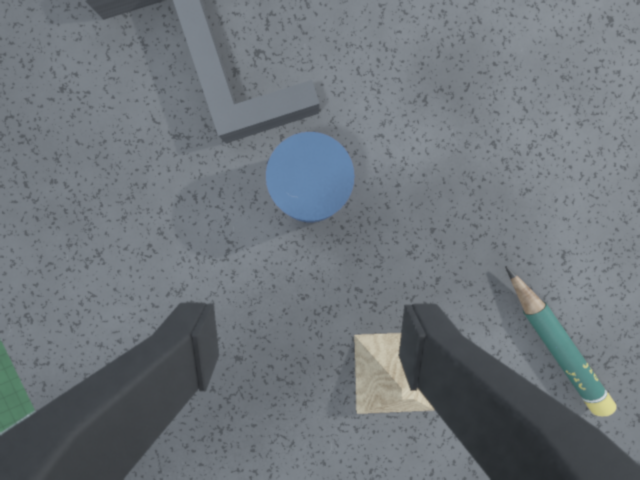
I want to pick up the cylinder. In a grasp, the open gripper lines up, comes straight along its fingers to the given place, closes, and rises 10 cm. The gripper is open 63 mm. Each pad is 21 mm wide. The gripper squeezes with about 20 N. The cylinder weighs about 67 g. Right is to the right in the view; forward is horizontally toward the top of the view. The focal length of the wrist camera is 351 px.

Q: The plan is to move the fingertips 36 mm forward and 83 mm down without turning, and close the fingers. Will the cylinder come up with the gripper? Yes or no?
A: No

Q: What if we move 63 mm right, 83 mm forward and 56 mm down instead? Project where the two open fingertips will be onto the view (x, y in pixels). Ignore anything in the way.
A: (372, 132) and (497, 134)

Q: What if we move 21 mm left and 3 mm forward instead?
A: (153, 322) and (339, 322)

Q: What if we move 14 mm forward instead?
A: (216, 287) and (400, 288)

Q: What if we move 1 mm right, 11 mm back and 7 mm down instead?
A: (226, 353) and (399, 353)

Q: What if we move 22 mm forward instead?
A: (216, 265) and (401, 267)

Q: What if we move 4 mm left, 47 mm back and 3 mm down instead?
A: (210, 459) and (387, 458)

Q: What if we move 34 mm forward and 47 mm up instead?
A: (155, 230) and (459, 233)

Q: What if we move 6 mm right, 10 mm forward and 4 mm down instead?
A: (236, 296) and (413, 297)
